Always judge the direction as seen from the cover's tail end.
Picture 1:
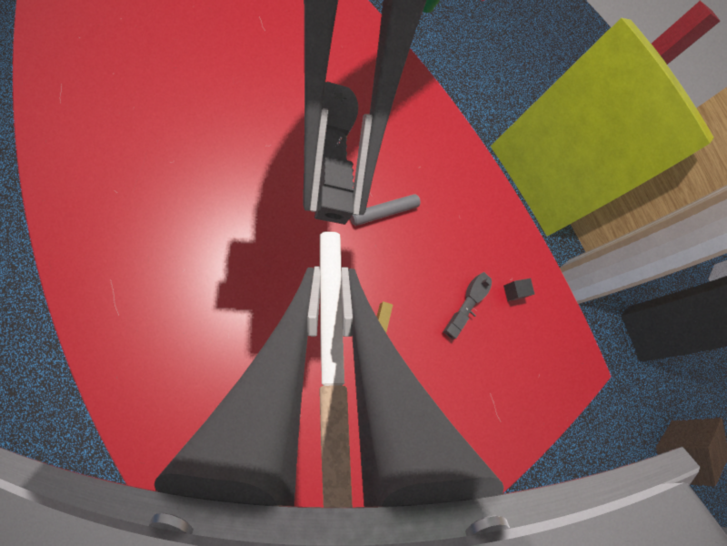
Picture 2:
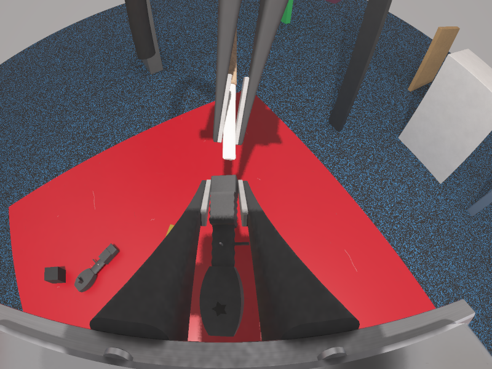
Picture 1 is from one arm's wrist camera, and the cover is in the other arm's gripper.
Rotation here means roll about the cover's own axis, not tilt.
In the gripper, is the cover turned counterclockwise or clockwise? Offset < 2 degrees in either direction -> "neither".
counterclockwise

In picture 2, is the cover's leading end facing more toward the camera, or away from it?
away

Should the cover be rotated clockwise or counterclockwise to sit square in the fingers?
clockwise
